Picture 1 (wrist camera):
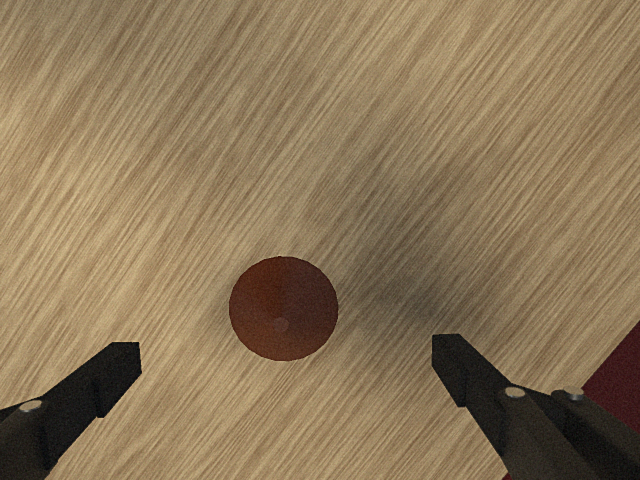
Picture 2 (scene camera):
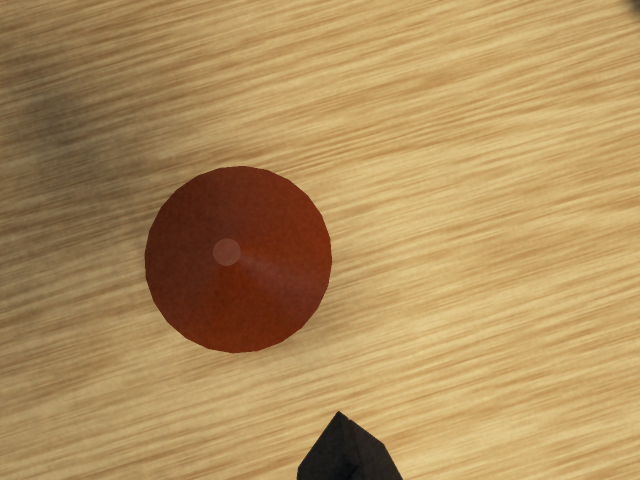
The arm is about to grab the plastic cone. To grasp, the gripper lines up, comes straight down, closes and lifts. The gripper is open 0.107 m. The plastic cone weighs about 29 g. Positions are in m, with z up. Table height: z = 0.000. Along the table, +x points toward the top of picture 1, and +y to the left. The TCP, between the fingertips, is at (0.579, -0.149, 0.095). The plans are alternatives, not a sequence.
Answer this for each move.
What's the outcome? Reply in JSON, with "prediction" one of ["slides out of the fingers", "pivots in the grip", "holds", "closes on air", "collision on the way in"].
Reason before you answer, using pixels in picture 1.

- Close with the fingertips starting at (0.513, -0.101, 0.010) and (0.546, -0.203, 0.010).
Open fingertips: (216, 399) and (388, 343)
Their height above the table: 0.010 m
Way in: clear.
Between the pads: nothing. They close 0.008 m short of it.
Answer: {"prediction": "closes on air"}

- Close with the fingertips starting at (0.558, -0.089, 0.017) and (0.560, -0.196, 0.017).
Open fingertips: (188, 330) and (378, 325)
Their height above the table: 0.017 m
Way in: clear.
The fingers overlap it by 0.008 m from their tips.
They meet a corner or a slope.
That's too steep for friction to hold.
Answer: {"prediction": "slides out of the fingers"}
